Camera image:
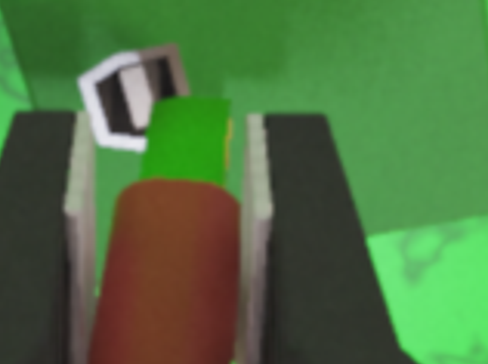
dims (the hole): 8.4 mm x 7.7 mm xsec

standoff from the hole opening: 6.2 mm
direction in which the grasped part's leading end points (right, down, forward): [0.12, -0.70, 0.70]
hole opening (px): [138, 101]

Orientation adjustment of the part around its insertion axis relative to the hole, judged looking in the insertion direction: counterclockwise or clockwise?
counterclockwise

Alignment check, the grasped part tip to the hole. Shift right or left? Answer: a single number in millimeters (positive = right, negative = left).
-4.9

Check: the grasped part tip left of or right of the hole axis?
right
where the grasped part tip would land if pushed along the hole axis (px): [189, 95]

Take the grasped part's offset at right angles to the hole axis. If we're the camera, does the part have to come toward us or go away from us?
away from us

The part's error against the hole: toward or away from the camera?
Toward

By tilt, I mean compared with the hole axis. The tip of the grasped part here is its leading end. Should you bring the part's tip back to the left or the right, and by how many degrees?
The left, 4.6°
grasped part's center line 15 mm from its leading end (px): [175, 245]
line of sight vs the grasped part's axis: 42.1°
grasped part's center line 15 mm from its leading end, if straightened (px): [191, 217]

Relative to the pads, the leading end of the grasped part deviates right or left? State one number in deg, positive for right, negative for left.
4.7
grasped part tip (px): [190, 127]

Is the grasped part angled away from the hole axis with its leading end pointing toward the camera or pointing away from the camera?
toward

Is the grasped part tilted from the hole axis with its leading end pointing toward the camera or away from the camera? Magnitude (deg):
12.0° toward
